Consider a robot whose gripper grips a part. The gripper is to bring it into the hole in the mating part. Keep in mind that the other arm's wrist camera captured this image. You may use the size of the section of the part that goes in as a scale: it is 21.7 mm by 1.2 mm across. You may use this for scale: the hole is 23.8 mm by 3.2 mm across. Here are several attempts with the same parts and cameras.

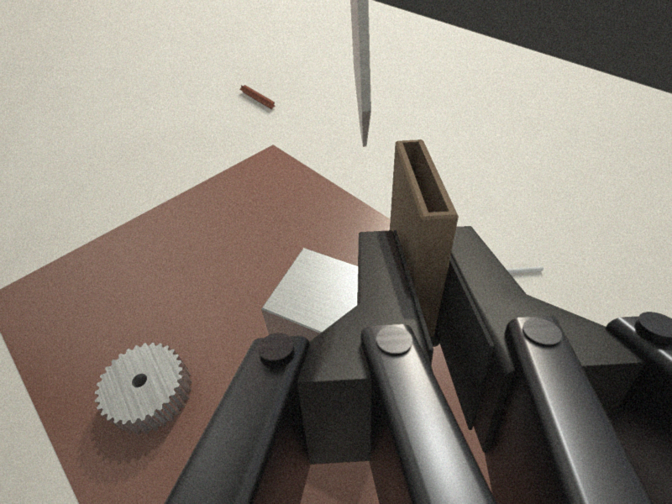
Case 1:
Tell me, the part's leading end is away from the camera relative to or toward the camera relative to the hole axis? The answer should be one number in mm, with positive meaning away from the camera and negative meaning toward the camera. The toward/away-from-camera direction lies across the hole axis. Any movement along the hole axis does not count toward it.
-3.5
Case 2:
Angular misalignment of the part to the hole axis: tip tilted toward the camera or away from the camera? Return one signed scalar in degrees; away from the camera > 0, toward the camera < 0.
-2
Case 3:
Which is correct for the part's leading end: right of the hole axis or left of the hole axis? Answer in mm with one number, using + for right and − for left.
-10.2
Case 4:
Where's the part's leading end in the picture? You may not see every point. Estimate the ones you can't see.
(363, 137)

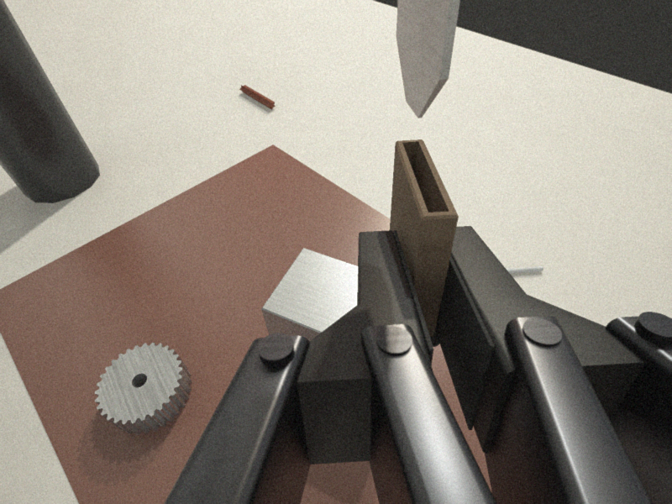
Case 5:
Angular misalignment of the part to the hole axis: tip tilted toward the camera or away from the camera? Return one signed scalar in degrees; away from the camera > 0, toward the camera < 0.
0
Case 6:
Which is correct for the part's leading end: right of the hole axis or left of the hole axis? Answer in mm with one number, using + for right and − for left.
-2.6
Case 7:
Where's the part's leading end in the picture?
(413, 109)

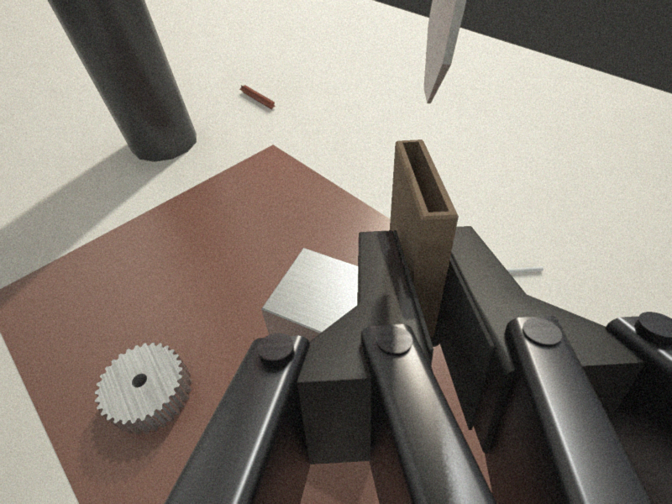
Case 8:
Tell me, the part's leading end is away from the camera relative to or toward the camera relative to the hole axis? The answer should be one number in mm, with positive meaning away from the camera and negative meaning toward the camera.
4.4
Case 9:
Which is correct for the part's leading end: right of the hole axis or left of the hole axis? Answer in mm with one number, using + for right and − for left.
-0.8
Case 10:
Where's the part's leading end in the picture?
(427, 95)
